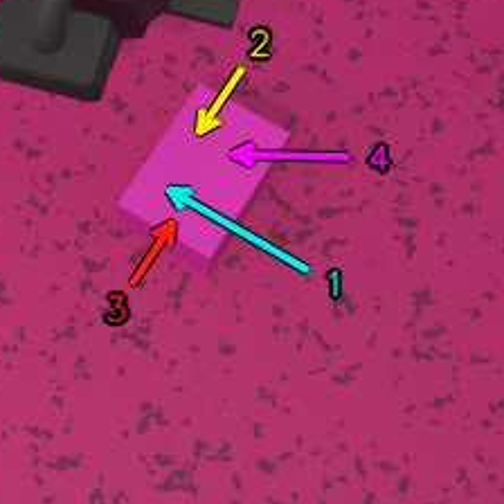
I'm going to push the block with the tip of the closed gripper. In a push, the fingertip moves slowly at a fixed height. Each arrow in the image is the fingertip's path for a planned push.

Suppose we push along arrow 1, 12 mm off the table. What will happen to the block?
It slides, and turns clockwise by about 40° (seen from above).
